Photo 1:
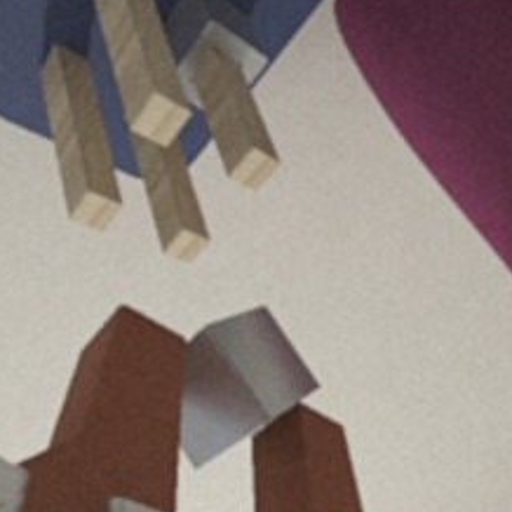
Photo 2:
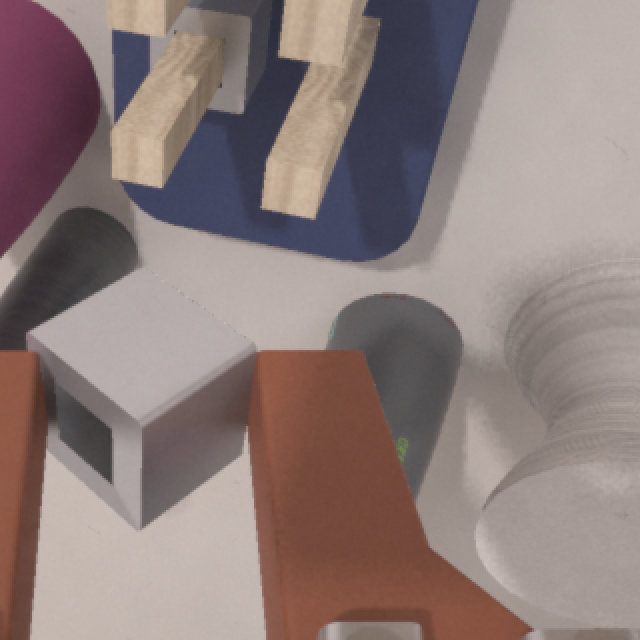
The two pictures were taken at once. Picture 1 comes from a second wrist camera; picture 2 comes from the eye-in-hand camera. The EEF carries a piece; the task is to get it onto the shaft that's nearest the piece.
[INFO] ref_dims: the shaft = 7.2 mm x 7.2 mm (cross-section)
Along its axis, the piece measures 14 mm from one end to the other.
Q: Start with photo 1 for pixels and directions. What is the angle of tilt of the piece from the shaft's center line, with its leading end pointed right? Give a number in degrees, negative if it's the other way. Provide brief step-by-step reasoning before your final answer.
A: Leading end at [202, 344]
10 mm back along its center line: [242, 403]
If it were straight, that would be at [220, 405]
The difference has a component of 21.7 px right
At about 7.36 px/mm, that's 21.7 / 7.36 = 2.9 mm
Its back end leans asin(2.9 / 10) = 17° that way, so its leading end points left
Answer: -17
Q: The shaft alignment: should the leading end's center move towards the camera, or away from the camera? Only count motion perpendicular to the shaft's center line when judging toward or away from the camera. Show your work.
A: Photo 1: leading end at [202, 344], shaft at [161, 121]
Photo 2: leading end at [194, 362], shaft at [291, 190]
Let g be the gap along the axis, d the offset away from photo 1's camera, and s the offset to the right in photo 1
s ≈ -3.6 mm
In photo 1 it looks 28.1 mm out along the axis: 0.62 g + 0.78 d + 0.02 s = 28.1
In photo 2 it looks 18.4 mm out along the axis: 0.58 g - 0.4 d + 0.71 s = 18.4
Solving: g = 39.4 mm, d = 4.8 mm
Answer: towards
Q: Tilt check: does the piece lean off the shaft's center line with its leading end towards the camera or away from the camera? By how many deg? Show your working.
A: If it were straight, the piece would be seen about 57° from end-on
It's seen about 80° from end-on
Its back end leans 80 - 57 = 23° away from the camera, so its leading end points towards the camera
Answer: 23 degrees towards
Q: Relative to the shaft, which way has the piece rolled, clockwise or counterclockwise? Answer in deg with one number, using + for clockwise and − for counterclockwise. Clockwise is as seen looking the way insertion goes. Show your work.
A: Across its leading end, its midline runs from [170, 372] to [238, 312]
Matched to the shaft, that would run from [170, 372] to [238, 312]
So it's rolled about 0°
Answer: 0
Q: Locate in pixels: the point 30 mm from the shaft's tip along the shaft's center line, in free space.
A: [205, 263]
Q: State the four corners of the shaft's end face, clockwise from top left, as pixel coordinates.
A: [155, 92], [192, 113], [166, 147], [130, 129]
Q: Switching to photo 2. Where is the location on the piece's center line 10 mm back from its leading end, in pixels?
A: [118, 412]
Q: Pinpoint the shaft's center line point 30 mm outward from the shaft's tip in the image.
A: [227, 345]
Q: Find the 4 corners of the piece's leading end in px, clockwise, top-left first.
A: [141, 262], [260, 344], [243, 456], [140, 376]
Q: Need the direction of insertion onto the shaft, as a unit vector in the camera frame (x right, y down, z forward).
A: [0.33, -0.73, 0.60]
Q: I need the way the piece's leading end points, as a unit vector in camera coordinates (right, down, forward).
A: [0.74, -0.51, 0.45]
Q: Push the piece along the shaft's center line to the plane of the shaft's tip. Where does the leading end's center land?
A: [286, 148]
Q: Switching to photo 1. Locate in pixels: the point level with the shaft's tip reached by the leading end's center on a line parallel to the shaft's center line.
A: [147, 152]
